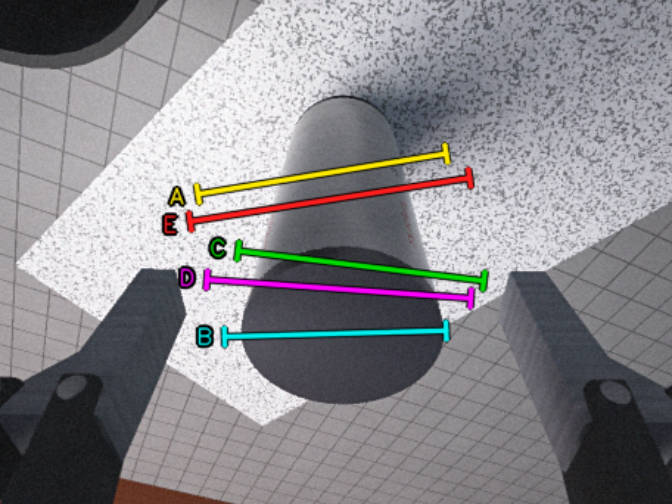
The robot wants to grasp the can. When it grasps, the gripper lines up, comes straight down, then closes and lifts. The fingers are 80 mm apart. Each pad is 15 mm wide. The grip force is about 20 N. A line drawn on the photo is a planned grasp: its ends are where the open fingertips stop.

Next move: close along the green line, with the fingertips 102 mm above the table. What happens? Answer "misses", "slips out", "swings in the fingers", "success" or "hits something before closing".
success
